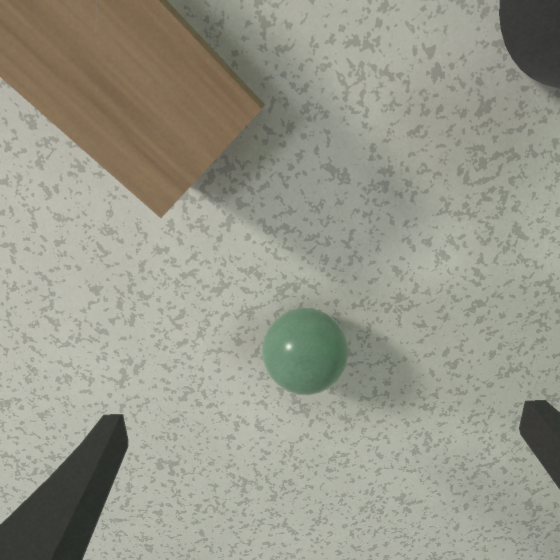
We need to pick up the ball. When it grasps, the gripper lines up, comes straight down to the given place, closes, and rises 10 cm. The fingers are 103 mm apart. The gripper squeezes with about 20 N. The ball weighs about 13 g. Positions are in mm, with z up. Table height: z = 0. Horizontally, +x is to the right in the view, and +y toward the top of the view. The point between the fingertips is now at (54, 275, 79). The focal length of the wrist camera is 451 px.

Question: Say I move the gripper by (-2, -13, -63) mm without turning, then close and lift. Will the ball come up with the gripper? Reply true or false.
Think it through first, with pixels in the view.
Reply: Open fingertips: (172, 345) and (429, 336)
Their height above the table: 16 mm
Way in: clear.
The fingers overlap it by 19 mm from their tips.
Width at the pads: 34 mm
Once gripped, the pads press on it head-on.
Weight: about 13 g
Center of mass: (304, 350), 4 mm horizontally from the middle of where it's gripped
The pads can hold that.
Answer: true

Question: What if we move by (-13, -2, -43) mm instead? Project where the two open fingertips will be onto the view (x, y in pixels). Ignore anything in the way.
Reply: (127, 346) and (421, 337)

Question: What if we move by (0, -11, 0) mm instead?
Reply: (131, 459) and (513, 447)
